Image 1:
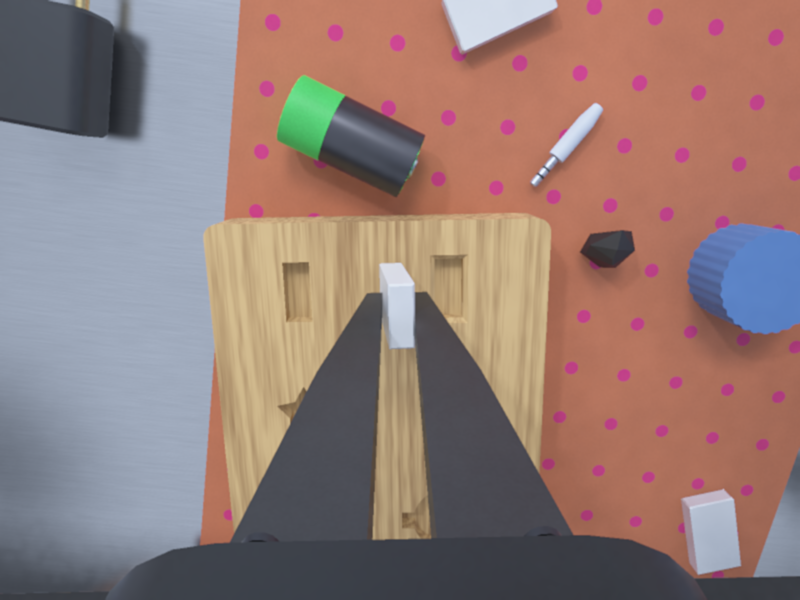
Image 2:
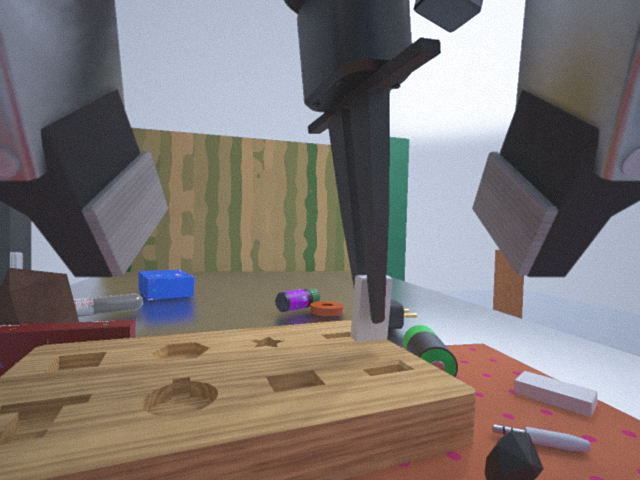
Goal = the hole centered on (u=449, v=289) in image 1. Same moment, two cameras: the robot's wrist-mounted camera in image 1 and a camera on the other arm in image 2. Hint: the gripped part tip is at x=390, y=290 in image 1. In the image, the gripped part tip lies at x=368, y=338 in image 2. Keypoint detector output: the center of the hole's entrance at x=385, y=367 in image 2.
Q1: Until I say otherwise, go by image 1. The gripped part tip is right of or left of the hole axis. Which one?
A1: left
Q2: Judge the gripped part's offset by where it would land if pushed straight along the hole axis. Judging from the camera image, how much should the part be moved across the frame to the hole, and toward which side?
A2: 22 mm toward the right
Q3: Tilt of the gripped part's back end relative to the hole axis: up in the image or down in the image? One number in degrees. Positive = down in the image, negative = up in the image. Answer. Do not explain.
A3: -1
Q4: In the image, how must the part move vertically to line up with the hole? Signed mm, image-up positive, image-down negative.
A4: -2 mm
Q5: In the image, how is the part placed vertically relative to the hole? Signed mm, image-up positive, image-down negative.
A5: +2 mm
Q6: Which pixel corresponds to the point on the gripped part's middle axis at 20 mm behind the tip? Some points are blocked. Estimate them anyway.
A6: x=396, y=303
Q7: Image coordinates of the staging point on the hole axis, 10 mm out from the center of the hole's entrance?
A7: x=451, y=295
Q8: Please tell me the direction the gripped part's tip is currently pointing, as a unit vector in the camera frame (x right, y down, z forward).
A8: [-0.11, -0.23, 0.97]
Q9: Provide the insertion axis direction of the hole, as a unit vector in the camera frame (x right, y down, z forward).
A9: [-0.01, -0.24, 0.97]
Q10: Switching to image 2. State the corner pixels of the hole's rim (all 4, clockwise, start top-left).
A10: x=361, y=366, x=398, y=361, x=410, y=368, x=371, y=374
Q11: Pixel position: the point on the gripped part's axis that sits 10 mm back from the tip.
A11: x=370, y=322
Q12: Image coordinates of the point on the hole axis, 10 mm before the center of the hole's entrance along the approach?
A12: x=386, y=348
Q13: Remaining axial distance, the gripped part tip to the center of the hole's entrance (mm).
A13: 8 mm
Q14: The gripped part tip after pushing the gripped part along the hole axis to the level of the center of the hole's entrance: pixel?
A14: x=368, y=352
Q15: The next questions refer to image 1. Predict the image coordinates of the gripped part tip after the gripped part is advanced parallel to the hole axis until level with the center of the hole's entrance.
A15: x=390, y=285
